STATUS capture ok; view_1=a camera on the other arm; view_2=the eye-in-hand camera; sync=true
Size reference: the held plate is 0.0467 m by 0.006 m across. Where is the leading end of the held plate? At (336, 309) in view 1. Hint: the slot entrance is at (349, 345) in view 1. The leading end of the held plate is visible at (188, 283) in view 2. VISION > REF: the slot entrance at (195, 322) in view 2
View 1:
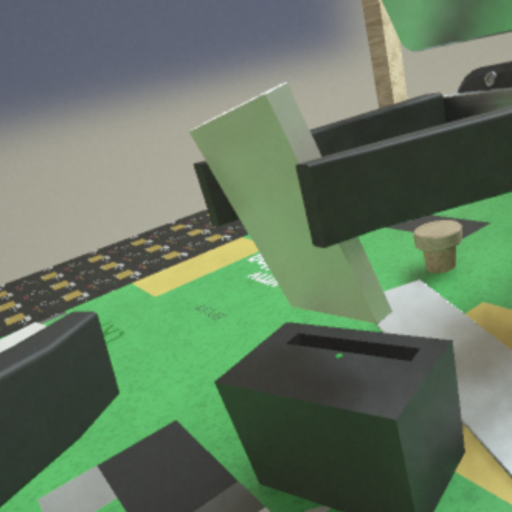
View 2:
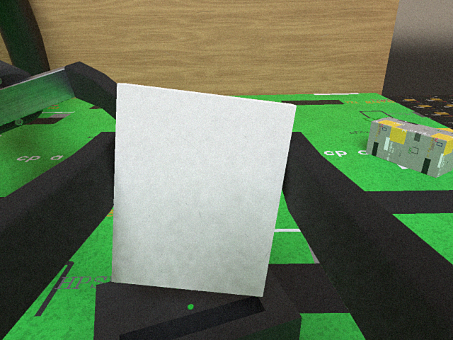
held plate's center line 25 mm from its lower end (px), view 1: (297, 235)
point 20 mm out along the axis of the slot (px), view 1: (335, 290)
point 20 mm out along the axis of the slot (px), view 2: (190, 276)
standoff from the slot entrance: 14.9 mm
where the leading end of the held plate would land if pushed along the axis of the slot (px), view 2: (191, 316)
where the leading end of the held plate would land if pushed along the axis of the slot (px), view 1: (347, 350)
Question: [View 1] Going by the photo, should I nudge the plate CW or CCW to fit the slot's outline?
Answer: Nudge it 19° CCW.
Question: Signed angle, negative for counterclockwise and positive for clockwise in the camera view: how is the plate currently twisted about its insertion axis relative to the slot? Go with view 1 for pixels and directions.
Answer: 19°
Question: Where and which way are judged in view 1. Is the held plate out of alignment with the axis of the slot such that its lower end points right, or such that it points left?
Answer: right
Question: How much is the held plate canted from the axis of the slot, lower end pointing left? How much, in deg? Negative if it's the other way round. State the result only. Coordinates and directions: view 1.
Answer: -13
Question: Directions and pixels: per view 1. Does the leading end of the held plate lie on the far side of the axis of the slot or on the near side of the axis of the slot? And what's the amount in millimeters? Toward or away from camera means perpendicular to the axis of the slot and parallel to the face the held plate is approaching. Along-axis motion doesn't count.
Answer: 2.2 mm to the near side
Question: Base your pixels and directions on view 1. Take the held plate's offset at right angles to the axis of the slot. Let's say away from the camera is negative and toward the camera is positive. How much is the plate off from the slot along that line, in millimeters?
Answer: +2.2 mm
